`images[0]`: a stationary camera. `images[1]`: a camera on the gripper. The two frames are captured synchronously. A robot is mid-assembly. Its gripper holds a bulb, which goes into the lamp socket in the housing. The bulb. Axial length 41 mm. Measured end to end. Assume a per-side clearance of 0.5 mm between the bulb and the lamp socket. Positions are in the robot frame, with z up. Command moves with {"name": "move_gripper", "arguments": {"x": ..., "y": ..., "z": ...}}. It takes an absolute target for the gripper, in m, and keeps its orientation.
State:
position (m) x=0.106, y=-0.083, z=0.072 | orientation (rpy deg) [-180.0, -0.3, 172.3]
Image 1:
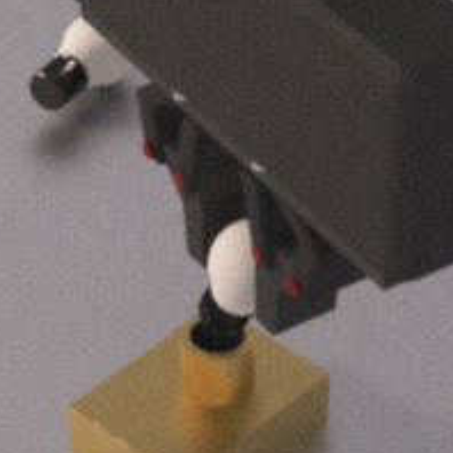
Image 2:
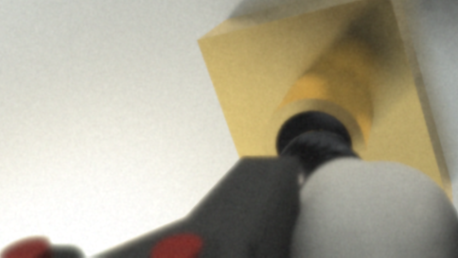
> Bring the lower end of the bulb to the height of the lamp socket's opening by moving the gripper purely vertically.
{"name": "move_gripper", "arguments": {"x": 0.106, "y": -0.083, "z": 0.063}}
